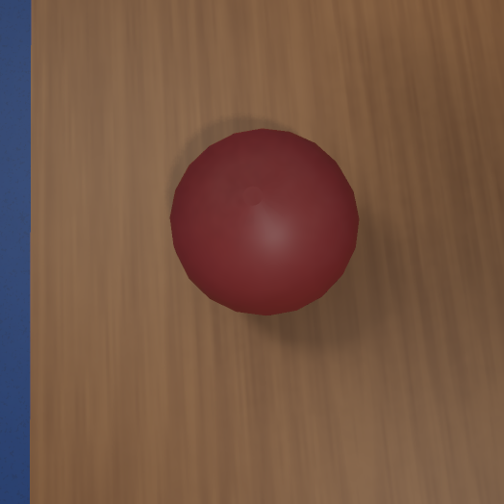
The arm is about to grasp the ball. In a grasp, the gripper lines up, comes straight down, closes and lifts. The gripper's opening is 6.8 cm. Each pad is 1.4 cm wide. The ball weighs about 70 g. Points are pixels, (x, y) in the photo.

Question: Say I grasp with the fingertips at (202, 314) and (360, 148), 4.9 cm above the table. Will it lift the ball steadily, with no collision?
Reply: No
